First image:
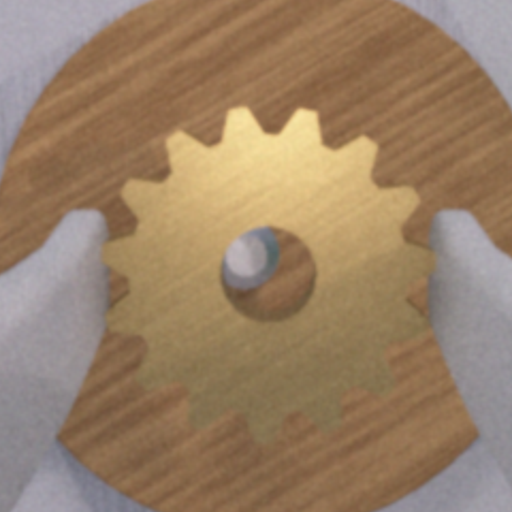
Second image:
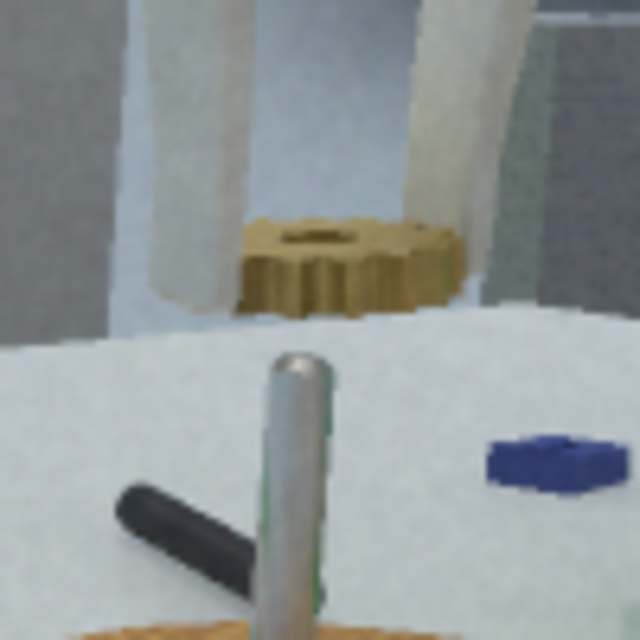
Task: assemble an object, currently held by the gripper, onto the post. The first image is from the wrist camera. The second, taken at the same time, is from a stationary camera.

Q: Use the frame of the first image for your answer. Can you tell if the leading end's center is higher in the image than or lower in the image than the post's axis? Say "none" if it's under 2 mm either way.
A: none
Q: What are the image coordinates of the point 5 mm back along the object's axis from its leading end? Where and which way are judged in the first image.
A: (268, 270)
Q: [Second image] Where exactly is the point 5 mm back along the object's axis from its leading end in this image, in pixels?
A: (318, 260)
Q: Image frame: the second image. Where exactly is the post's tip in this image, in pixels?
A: (303, 354)
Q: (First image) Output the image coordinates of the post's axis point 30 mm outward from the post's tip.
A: (268, 292)
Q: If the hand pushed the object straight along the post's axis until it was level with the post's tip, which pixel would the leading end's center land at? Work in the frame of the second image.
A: (314, 354)
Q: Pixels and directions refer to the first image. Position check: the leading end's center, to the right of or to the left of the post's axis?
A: right
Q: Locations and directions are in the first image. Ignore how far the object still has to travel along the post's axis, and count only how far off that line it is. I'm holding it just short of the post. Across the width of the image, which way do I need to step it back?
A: To the left.
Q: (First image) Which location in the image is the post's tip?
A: (246, 255)
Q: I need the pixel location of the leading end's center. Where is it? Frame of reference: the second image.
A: (318, 294)
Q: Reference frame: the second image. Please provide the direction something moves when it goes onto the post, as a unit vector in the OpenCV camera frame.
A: [-0.07, 0.99, 0.09]
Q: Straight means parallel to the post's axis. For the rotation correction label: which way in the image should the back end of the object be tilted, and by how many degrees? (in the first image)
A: Right, 6°
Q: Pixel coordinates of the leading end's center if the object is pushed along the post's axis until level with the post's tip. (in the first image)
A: (261, 255)
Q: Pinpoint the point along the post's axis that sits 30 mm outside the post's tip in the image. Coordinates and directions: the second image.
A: (317, 147)
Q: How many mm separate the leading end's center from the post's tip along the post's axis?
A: 8.7 mm
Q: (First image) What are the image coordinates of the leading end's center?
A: (268, 265)
